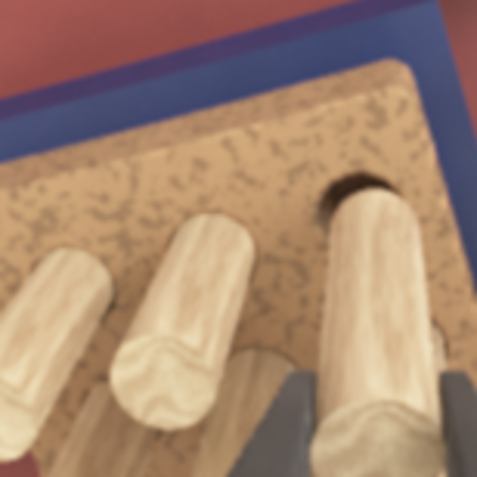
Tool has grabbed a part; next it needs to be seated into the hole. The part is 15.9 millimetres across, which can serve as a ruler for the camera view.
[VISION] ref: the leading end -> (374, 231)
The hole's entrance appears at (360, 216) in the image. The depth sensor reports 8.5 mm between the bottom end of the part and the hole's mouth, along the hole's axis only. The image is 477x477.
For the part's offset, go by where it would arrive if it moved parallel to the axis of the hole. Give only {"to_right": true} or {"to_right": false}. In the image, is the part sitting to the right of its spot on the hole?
{"to_right": true}

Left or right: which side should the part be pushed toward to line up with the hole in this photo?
left

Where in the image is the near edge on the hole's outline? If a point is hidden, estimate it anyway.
(361, 175)

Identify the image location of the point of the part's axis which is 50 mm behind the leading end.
(376, 347)
